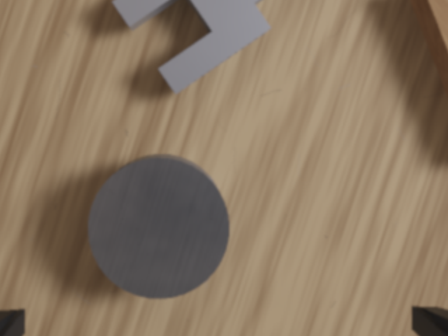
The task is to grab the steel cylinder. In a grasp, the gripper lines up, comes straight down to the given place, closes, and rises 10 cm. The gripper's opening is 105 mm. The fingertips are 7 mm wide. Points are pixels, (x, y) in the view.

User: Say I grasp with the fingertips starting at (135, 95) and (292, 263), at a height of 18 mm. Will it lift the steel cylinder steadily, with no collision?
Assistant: No
